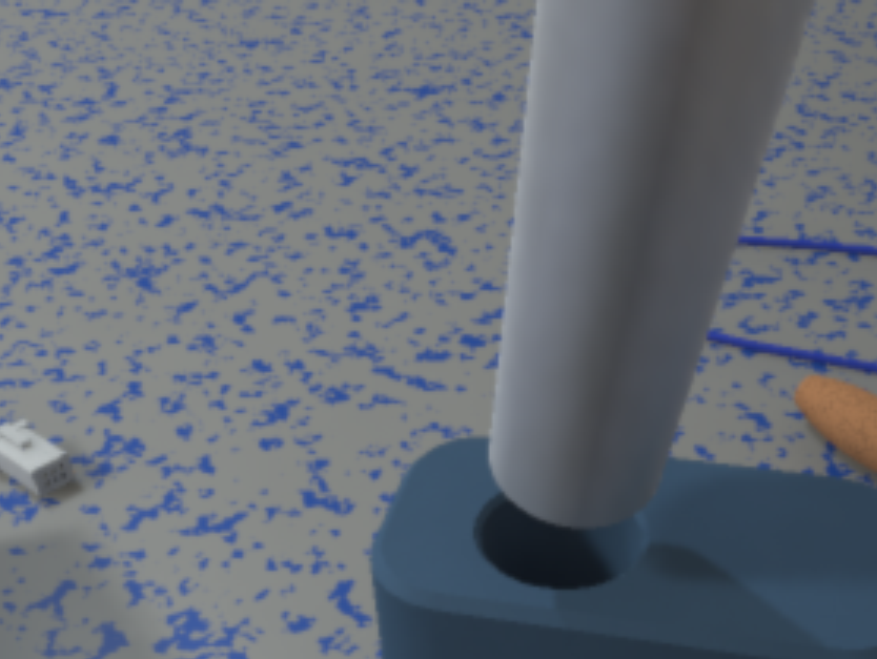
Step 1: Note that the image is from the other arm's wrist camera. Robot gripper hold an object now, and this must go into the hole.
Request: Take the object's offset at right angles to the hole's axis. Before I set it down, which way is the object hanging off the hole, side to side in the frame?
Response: Right

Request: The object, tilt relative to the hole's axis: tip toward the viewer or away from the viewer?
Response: Away

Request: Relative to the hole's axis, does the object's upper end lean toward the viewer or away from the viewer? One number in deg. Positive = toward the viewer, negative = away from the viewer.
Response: 13

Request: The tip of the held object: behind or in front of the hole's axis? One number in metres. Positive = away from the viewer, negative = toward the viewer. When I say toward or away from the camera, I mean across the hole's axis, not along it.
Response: -0.0021

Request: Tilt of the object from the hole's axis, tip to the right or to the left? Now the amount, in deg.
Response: 6 degrees left

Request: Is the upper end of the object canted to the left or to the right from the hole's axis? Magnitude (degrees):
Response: 6 degrees right
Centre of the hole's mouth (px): (561, 530)
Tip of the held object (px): (576, 458)
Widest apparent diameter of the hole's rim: 163 px
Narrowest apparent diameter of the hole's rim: 103 px
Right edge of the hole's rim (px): (643, 534)
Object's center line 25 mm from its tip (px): (609, 302)
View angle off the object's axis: 43 degrees
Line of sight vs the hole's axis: 52 degrees
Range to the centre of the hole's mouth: 15.7 cm
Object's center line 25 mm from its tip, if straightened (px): (586, 269)
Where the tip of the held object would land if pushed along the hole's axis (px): (571, 540)
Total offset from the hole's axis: 0.0025 m
